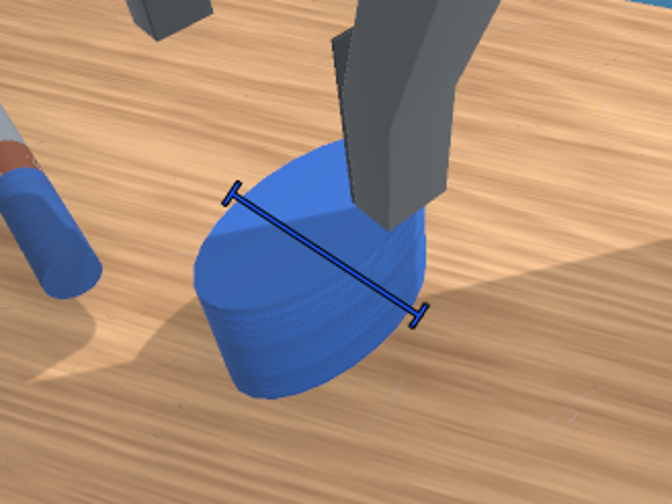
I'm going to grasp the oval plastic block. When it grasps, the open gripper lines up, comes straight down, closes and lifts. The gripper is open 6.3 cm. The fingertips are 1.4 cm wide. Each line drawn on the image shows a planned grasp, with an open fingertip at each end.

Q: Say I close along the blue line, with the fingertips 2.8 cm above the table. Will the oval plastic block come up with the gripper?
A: Yes.
